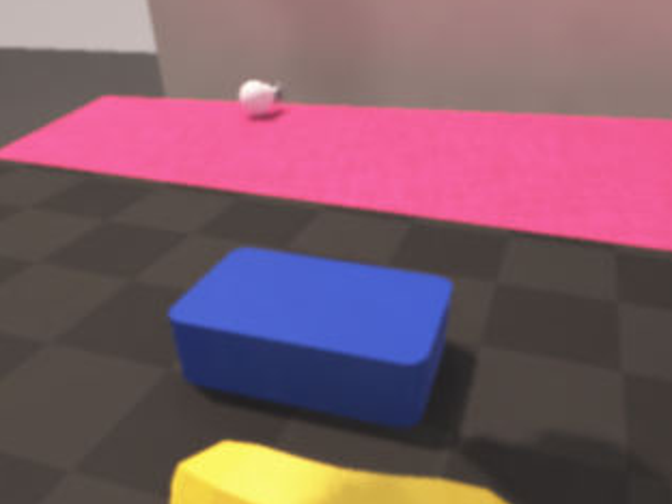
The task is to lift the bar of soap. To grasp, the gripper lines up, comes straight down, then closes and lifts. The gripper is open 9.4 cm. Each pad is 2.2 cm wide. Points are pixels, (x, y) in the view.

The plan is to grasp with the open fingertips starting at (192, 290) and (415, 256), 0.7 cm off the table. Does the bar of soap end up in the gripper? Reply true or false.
false
